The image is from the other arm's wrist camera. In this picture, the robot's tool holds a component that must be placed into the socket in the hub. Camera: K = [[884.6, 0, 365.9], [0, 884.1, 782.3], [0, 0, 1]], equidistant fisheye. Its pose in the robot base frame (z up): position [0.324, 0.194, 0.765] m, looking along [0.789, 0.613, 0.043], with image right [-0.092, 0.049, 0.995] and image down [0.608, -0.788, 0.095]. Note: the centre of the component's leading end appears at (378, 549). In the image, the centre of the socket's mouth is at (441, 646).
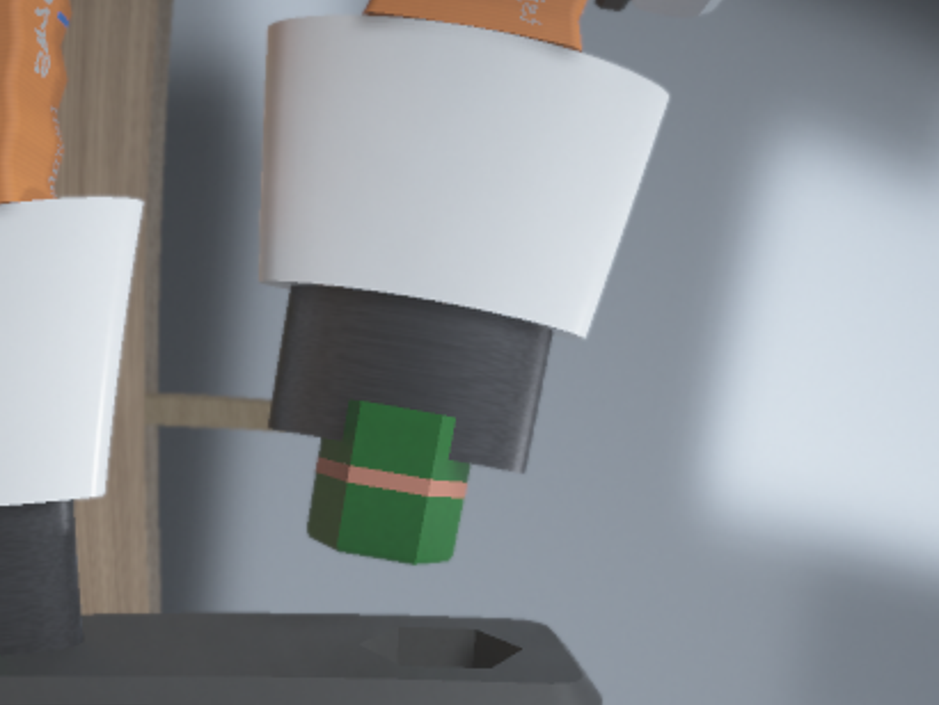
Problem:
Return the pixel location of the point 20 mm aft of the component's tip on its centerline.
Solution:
(425, 285)
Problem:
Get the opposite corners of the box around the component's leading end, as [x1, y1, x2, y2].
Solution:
[312, 535, 444, 564]
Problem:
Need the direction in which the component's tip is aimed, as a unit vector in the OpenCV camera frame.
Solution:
[-0.17, 0.90, 0.40]
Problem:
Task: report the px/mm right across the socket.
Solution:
14.1
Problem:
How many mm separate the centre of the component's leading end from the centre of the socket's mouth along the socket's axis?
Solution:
6.0 mm
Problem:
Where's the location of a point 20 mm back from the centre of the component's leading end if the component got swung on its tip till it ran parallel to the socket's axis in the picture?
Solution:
(384, 280)
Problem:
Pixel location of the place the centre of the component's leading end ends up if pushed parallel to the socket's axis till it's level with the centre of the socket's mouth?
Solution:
(376, 627)
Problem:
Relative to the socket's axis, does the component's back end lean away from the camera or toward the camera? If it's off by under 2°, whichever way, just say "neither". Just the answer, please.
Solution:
neither
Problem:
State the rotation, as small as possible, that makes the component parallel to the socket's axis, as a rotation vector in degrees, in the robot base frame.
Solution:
[-4, -8, 1]
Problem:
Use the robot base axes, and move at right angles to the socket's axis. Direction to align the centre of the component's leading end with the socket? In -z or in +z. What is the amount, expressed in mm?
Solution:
+z, 4.5 mm
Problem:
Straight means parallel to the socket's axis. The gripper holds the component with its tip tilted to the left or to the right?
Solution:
The tip is tilted to the left.
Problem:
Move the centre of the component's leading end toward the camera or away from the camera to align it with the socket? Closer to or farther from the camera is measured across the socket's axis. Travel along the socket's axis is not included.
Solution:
Toward
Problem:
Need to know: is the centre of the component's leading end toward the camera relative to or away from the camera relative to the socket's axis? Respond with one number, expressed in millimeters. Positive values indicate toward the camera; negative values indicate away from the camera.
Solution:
-4.6
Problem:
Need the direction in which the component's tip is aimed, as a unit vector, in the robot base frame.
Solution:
[0.88, -0.47, -0.06]
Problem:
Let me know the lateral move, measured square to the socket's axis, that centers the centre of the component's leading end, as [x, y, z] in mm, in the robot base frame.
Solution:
[-2.6, -4.1, 4.5]
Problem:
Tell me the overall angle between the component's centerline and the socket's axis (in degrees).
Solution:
9°
